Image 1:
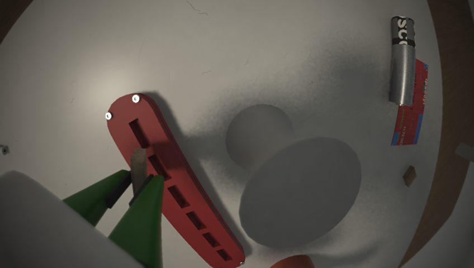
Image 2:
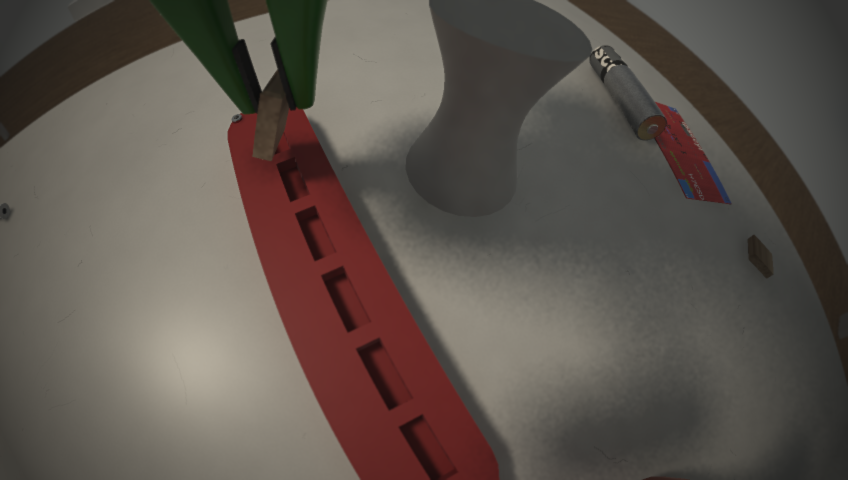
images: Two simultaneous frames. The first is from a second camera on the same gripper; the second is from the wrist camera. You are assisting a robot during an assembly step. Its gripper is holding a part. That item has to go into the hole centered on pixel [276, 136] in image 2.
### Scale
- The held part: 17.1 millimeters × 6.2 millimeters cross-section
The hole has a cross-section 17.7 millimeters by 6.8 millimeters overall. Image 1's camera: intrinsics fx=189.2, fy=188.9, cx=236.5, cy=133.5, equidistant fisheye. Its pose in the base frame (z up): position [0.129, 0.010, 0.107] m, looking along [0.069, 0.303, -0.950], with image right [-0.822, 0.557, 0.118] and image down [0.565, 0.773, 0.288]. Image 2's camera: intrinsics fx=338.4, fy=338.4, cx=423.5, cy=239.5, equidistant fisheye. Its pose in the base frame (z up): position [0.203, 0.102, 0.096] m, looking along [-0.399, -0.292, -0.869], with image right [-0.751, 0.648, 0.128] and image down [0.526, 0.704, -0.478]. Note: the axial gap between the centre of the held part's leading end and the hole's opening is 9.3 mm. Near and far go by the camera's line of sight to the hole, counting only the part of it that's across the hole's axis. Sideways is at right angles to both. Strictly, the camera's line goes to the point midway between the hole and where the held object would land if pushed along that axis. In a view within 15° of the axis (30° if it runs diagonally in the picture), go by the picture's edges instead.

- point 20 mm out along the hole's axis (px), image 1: [125, 147]
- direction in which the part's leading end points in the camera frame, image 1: [-0.42, -0.14, 0.90]
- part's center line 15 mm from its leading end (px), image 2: [275, 105]
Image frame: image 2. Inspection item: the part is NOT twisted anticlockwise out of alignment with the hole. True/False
True
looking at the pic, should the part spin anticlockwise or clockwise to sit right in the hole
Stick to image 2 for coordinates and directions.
anticlockwise
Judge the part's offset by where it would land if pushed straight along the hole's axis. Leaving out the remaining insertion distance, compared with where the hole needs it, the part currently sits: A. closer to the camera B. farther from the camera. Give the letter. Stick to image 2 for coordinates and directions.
A
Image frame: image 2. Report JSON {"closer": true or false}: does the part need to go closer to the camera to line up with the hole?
{"closer": false}
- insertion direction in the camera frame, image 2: [-0.13, 0.48, 0.87]
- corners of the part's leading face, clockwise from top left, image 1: [136, 149], [144, 149], [146, 177], [138, 177]
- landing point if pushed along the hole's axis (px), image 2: [275, 163]
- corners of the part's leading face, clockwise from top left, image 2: [269, 129], [281, 132], [269, 160], [255, 157]
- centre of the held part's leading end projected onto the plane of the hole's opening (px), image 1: [146, 156]
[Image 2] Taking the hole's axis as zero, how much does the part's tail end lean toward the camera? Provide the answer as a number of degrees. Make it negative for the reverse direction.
-1
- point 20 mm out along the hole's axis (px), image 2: [265, 93]
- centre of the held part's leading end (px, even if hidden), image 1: [141, 163]
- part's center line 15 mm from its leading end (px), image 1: [139, 173]
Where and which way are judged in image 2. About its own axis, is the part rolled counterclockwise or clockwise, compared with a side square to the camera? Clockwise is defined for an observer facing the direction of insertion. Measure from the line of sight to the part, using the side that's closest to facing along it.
clockwise
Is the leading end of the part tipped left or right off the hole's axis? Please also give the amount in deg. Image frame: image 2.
left, 20°
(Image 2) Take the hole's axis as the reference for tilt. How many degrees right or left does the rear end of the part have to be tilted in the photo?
20° left.
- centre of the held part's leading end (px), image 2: [269, 144]
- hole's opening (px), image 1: [140, 134]
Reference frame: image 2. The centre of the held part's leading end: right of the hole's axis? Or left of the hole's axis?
left
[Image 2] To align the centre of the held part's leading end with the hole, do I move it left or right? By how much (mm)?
right, 3.1 mm
